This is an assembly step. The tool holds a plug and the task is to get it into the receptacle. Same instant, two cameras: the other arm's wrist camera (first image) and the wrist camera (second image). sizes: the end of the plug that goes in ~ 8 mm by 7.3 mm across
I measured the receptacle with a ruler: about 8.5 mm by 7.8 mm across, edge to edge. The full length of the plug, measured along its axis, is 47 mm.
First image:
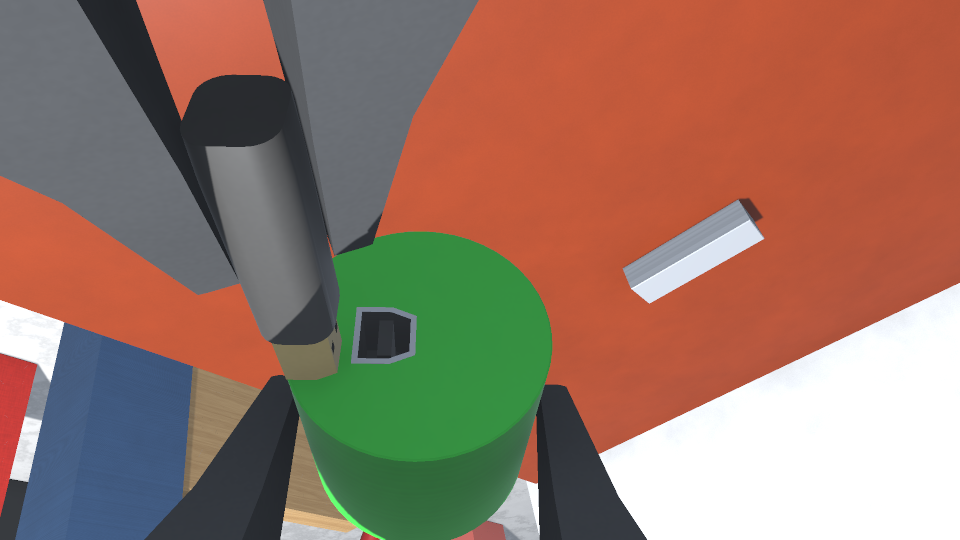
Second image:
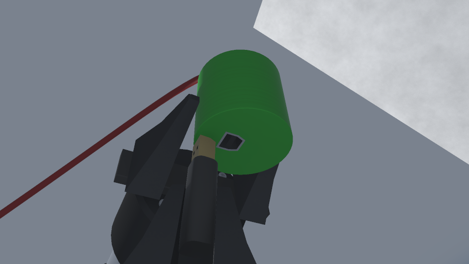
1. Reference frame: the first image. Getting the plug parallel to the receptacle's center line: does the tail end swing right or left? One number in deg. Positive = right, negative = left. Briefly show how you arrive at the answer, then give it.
Tip at (315, 357)
30 mm back along its center line: (273, 223)
If it were straight, that would be at (282, 226)
The difference has a component of 9.1 px left
At about 8.94 px/mm, that's 9.1 / 8.94 = 1.0 mm
Its tail end leans asin(1.0 / 30) = 2° that way, so its tip points right
Answer: 2

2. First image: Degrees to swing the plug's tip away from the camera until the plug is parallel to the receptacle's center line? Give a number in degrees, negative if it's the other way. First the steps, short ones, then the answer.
If it were straight, the plug would be seen about 31° from end-on
It's seen about 33° from end-on
Its tail end leans 33 - 31 = 2° farther from the camera, so its tip points closer to the camera
Answer: 2

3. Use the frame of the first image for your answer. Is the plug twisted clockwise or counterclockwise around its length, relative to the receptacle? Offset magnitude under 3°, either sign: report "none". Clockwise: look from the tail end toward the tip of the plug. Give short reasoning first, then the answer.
Across its tip, its midline runs from (291, 356) to (339, 357)
Matched to the receptacle, that would run from (291, 357) to (339, 356)
So it's rolled about 1° clockwise
Answer: none

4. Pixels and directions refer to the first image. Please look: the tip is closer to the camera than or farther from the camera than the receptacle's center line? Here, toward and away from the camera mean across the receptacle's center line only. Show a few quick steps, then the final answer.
The first image: tip at (315, 357), receptacle at (385, 334)
The second image: tip at (204, 143), receptacle at (231, 142)
Let g be the gap along the axis, d the offset away from the first image's camera, and s the offset to the right in the first image
s ≈ -10.8 mm
In the first image it looks -2.3 mm out along the axis: 0.53 g + 0.84 d + 0.08 s = -2.3
In the second image it looks -0.2 mm out along the axis: 0.74 g - 0.65 d + 0.16 s = -0.2
Solving: g = 0.4 mm, d = -1.9 mm
Answer: Closer

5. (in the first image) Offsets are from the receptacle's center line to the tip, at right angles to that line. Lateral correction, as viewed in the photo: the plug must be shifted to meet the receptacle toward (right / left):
Right

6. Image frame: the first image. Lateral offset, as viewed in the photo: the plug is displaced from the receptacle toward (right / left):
Left
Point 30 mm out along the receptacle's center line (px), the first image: (373, 203)
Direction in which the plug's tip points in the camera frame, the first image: [-0.03, 0.62, 0.78]
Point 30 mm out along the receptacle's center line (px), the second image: (233, 204)
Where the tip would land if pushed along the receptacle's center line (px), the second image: (204, 142)
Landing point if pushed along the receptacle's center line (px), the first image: (315, 358)
